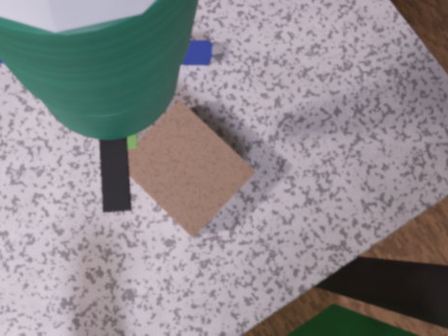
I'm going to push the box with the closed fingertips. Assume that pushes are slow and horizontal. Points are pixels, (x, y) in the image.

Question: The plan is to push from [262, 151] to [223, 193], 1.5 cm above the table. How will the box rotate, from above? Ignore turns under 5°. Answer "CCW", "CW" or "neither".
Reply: CW
